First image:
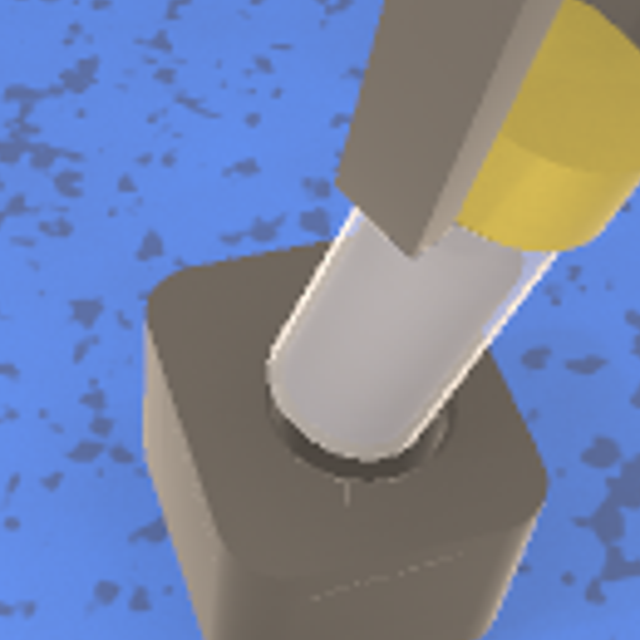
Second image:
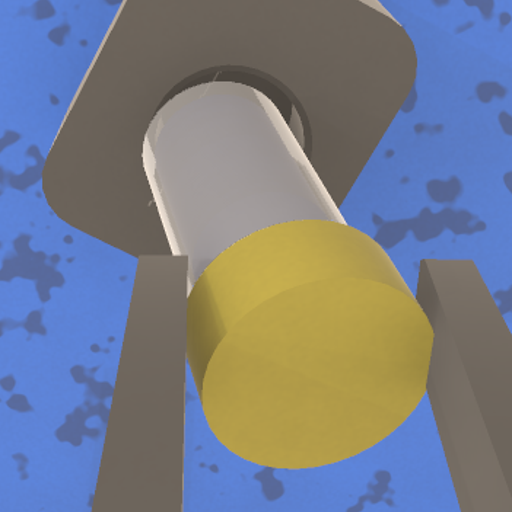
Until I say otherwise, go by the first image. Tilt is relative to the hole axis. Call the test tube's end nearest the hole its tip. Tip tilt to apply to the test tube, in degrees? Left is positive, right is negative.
-16°
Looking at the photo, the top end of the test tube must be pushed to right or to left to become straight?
left
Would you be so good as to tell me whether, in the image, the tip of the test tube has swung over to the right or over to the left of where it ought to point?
It has swung 16° over to the left.
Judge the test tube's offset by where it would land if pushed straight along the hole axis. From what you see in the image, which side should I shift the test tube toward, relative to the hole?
The right
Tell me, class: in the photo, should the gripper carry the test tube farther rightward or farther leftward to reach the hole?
It should carry it farther rightward.
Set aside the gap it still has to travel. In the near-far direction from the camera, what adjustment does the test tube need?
Move it farther from the camera.
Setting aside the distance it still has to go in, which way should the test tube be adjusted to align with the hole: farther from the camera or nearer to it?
Farther
